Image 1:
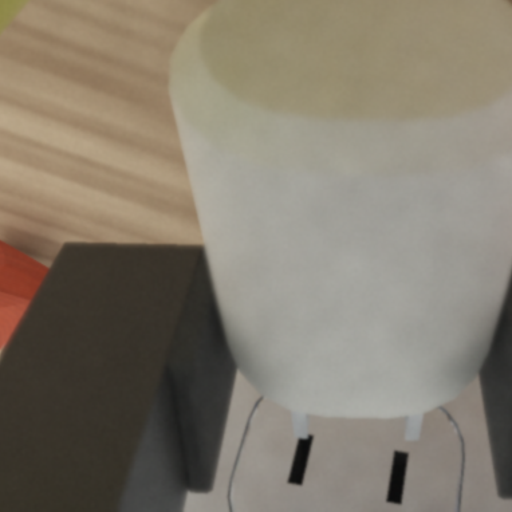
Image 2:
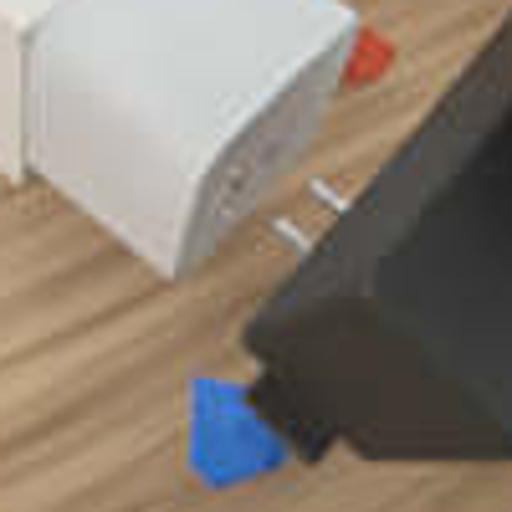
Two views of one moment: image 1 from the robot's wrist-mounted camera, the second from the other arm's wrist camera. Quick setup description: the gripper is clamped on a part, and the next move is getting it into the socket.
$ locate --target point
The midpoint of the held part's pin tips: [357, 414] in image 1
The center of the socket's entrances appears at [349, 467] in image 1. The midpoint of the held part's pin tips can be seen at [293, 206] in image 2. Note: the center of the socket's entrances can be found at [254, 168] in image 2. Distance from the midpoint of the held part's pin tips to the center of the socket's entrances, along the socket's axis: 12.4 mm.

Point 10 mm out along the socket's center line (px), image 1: [349, 434]
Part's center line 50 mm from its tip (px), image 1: [364, 86]
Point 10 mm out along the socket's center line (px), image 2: [288, 195]
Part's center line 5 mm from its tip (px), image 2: [310, 219]
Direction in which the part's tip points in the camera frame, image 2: [-0.74, -0.62, 0.27]
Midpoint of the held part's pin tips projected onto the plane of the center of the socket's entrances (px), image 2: [251, 174]
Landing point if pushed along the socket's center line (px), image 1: [356, 456]

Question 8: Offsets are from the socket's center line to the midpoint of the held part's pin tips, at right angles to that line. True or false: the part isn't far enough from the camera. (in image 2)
False

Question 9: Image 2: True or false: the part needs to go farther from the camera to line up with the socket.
False

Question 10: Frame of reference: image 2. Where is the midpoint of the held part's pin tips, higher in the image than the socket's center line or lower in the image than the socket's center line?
Lower

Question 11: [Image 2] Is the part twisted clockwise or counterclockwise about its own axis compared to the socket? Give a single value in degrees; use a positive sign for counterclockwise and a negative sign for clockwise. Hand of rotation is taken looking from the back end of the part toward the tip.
9.5
